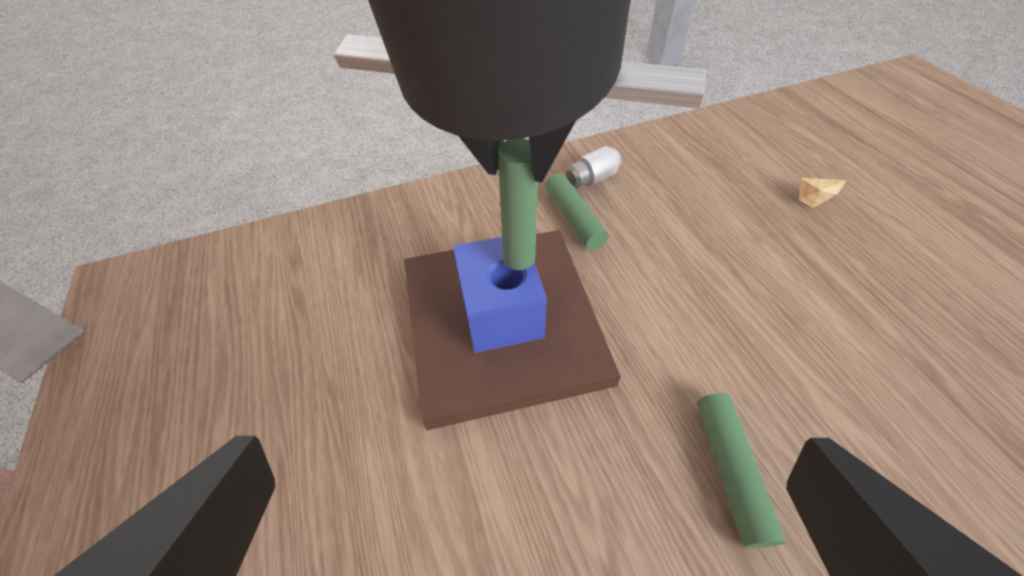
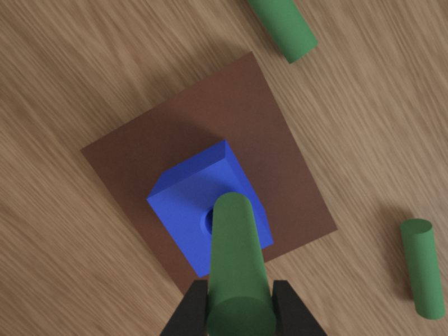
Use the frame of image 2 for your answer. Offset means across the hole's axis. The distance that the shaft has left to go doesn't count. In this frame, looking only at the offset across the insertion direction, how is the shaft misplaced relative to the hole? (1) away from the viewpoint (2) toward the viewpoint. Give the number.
2
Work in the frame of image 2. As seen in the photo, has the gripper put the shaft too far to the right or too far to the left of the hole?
It has put it too far to the right.
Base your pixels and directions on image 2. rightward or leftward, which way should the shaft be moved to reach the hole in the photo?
leftward
